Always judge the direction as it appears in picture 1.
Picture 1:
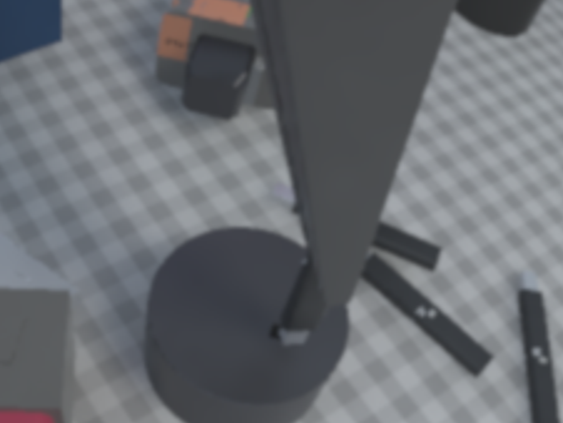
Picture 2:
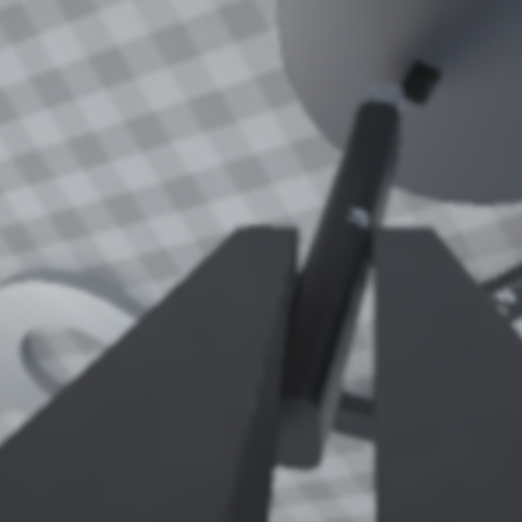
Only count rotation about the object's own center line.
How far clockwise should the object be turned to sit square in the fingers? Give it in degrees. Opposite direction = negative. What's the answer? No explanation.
0
